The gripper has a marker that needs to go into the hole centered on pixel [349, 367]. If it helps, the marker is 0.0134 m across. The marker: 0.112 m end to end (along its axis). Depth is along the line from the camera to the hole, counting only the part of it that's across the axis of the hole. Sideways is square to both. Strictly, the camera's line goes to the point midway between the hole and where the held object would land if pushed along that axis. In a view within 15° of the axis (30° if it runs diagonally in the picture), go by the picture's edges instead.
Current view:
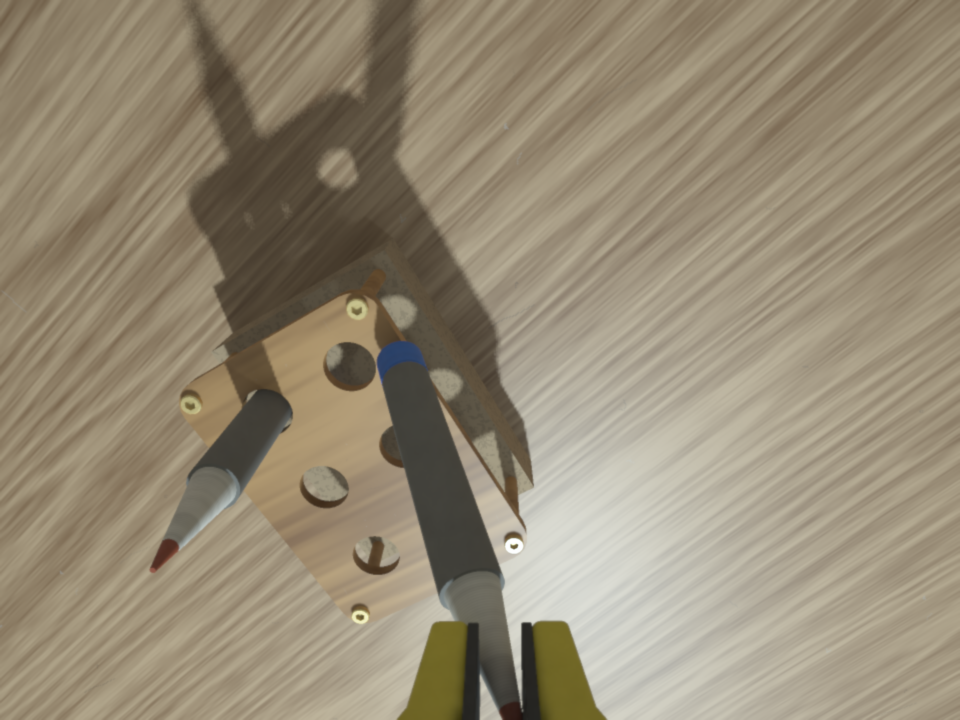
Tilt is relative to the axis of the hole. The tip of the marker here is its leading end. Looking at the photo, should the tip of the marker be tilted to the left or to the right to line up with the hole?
To the right.
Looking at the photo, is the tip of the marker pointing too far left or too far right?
It's pointing too far left.
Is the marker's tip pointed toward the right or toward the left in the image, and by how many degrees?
Toward the left, 22°
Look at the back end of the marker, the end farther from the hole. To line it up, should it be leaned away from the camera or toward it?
Toward it
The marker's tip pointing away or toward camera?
toward
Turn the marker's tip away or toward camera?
away
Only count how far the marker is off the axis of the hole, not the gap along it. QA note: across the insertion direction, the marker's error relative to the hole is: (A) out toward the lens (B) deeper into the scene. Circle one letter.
A
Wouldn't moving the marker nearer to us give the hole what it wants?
No
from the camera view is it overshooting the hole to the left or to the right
to the right
